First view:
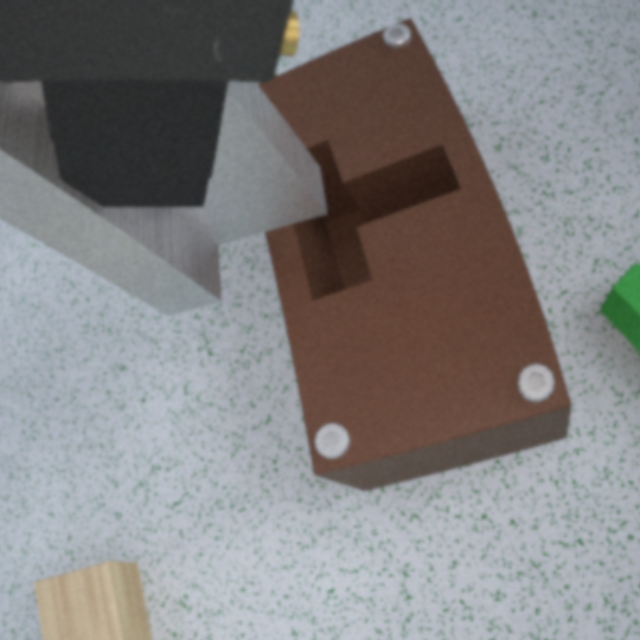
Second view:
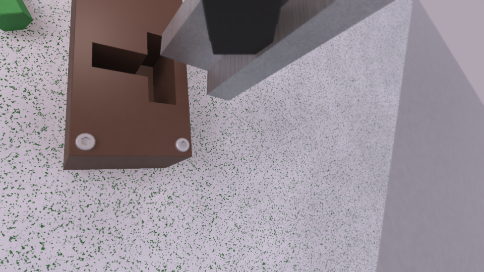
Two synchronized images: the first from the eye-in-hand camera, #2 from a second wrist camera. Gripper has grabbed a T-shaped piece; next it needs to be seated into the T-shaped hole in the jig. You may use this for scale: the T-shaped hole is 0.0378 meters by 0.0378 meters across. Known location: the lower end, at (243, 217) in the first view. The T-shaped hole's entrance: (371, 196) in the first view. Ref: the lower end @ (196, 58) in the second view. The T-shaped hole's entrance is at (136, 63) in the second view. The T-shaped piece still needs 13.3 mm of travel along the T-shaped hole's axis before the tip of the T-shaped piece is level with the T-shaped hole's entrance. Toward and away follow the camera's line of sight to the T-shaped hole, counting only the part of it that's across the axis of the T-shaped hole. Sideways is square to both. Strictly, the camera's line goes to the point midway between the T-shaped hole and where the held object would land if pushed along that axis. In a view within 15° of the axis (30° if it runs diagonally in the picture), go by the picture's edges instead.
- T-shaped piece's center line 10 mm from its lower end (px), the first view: (220, 195)
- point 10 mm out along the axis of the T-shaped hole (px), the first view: (357, 173)
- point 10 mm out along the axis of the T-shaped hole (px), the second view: (142, 53)
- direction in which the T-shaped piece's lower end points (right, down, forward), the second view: [-0.58, 0.22, 0.78]
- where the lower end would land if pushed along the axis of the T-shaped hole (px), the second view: (185, 70)
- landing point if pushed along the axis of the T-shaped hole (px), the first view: (269, 243)
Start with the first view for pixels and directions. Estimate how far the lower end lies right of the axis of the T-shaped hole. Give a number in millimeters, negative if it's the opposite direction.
-24.4
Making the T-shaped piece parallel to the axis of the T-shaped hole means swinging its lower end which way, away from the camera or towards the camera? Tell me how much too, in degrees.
away, 1 degree
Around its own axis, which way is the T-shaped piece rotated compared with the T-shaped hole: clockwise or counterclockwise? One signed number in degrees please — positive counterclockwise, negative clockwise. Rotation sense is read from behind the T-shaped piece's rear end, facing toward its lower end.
-6
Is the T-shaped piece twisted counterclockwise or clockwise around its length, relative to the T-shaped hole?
clockwise
